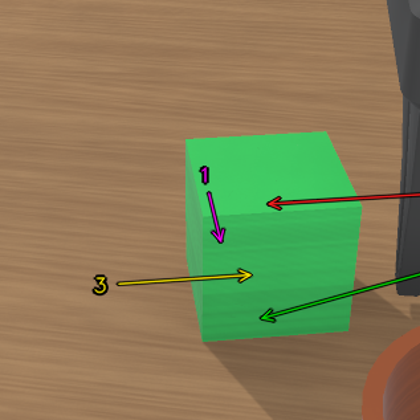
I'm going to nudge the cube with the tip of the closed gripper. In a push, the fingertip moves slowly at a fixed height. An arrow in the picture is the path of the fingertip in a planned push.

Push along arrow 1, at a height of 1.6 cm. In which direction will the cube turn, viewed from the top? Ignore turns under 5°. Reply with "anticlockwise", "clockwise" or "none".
anticlockwise
